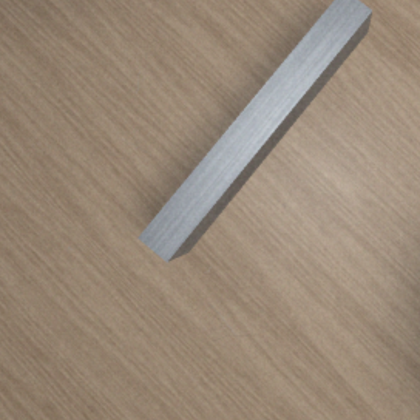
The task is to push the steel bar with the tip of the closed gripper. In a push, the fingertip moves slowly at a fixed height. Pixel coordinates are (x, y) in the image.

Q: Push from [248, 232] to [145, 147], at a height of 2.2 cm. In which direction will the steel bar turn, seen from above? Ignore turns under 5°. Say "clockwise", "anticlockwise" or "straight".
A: clockwise
